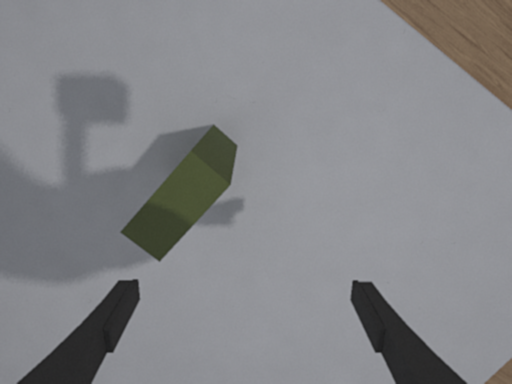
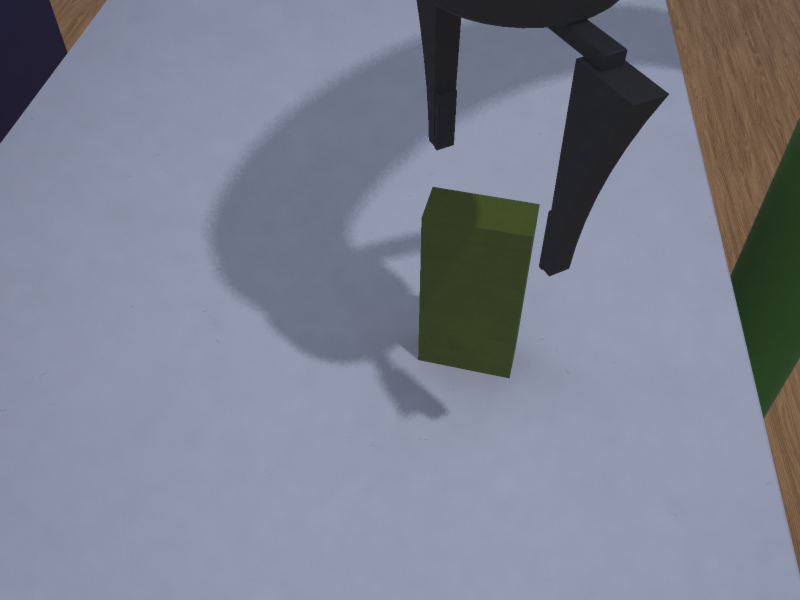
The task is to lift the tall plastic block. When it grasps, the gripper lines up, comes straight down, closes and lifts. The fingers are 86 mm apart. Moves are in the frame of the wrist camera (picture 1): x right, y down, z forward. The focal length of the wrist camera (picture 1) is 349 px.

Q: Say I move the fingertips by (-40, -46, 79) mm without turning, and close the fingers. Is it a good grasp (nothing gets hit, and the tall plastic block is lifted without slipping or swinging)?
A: Yes

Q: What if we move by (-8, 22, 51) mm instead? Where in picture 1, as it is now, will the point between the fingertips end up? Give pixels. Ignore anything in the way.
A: (234, 302)

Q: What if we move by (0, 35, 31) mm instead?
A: (247, 341)
